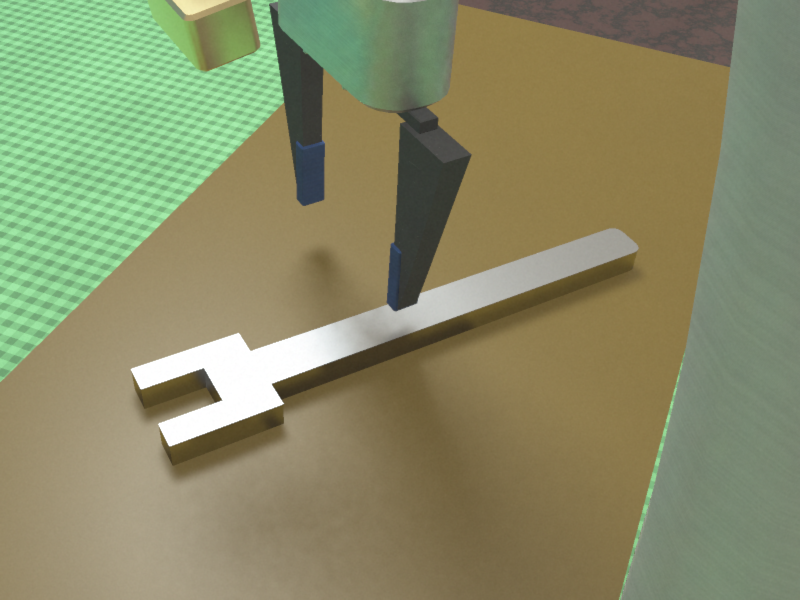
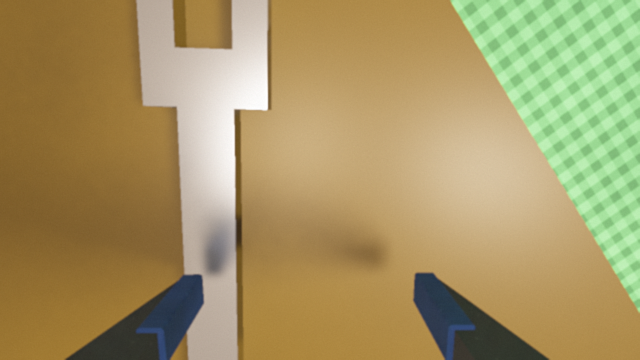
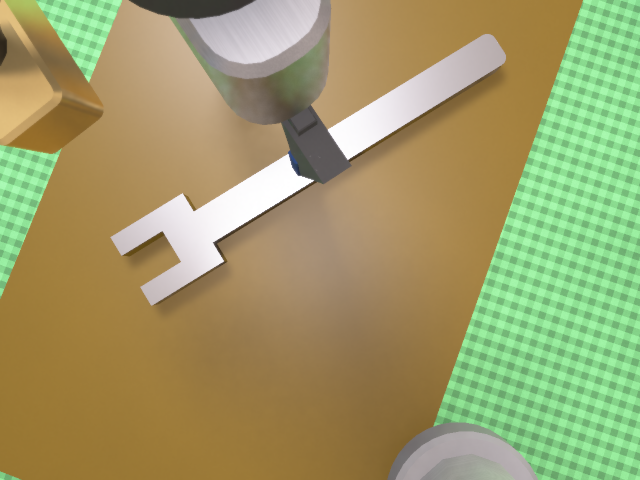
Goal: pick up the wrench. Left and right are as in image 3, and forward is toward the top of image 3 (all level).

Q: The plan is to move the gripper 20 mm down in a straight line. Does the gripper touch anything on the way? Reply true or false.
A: true
